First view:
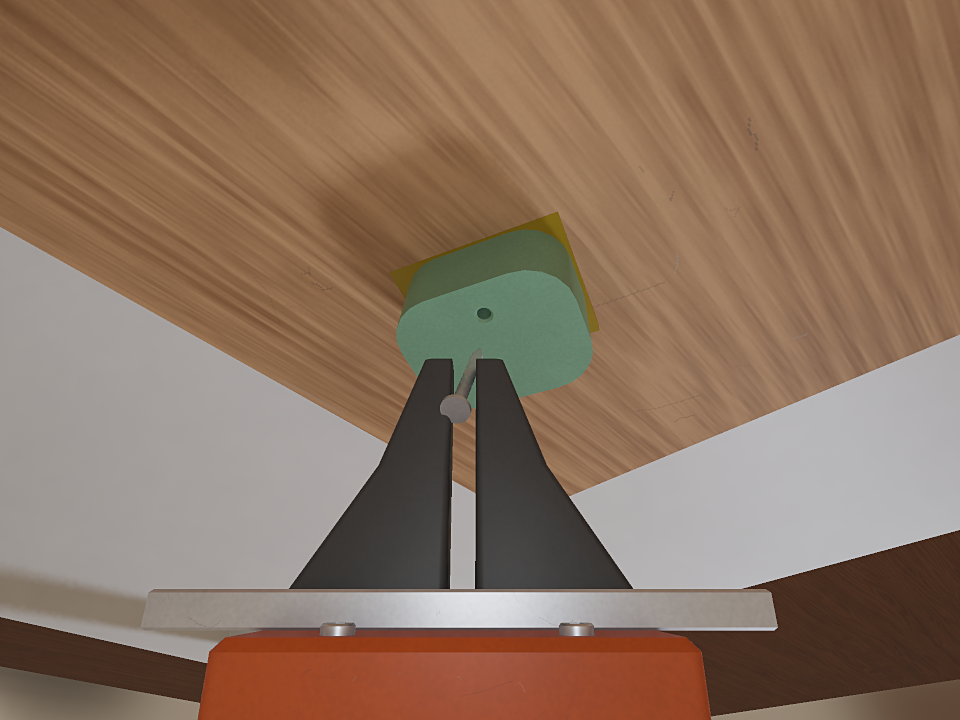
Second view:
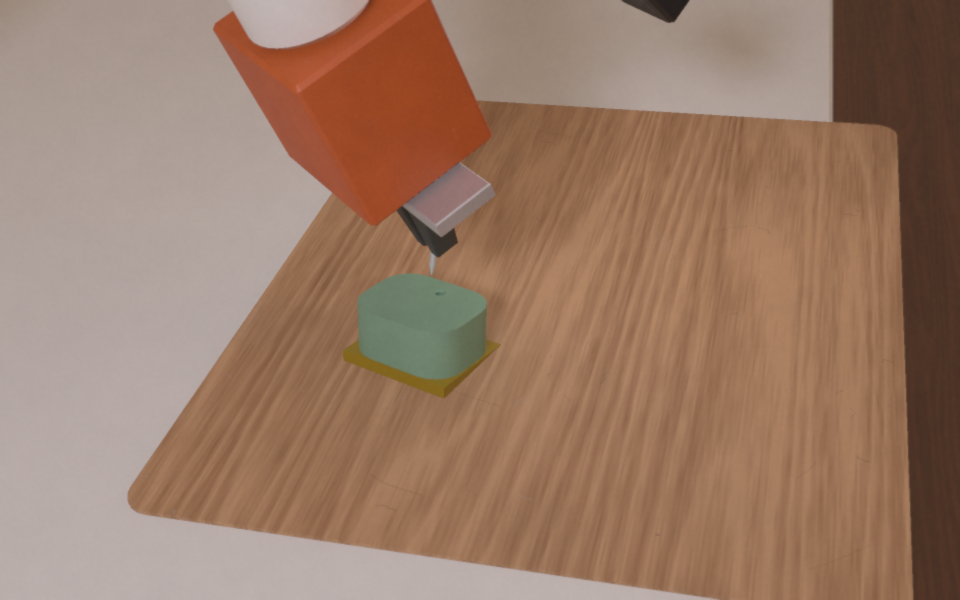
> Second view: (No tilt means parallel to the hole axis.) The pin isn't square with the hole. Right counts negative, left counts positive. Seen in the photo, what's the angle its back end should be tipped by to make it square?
6°

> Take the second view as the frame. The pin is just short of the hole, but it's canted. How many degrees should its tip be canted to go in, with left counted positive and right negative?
-6°

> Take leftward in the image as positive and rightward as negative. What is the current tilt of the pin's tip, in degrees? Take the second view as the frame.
6°

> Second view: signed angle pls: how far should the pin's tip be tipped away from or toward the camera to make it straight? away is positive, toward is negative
+12°

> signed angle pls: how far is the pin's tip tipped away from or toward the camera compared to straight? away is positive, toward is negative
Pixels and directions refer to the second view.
-12°

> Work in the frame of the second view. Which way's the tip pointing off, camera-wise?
Toward the camera.

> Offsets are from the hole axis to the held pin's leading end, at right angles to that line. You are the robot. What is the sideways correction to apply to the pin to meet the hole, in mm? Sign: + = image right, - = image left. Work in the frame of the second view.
+3.2 mm

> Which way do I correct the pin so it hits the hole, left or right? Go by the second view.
right

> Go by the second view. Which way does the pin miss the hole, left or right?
left

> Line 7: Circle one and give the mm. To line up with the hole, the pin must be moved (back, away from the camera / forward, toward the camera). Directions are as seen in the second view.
Back, away from the camera, 1.6 mm

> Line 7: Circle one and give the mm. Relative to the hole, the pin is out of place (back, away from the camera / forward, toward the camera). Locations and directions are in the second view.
Forward, toward the camera, 1.6 mm

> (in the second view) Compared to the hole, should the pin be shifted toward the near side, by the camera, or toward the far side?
Toward the far side, 1.6 mm.
